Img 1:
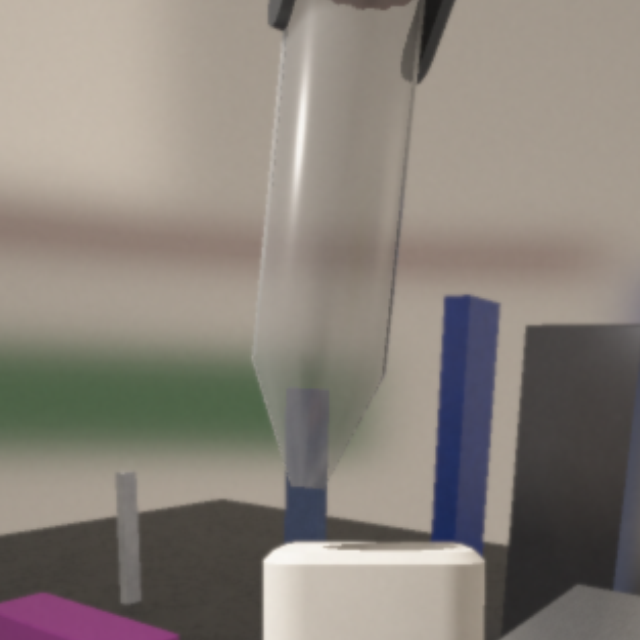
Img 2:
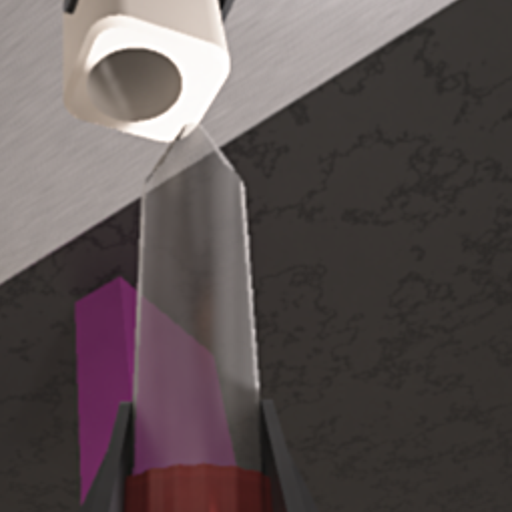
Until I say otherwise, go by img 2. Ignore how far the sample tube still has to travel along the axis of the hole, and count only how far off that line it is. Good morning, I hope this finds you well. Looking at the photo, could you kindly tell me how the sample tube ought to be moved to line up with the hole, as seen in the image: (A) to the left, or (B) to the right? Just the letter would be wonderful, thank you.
A

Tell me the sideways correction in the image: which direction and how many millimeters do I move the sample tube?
Left, 14 mm

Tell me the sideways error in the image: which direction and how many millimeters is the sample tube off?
Right, 14 mm

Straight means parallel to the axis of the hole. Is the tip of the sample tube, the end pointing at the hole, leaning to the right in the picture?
Yes

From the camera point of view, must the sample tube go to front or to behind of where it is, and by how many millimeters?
To front, 8 mm

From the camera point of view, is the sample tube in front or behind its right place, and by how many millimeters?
Behind, 8 mm

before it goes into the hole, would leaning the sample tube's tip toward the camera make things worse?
no
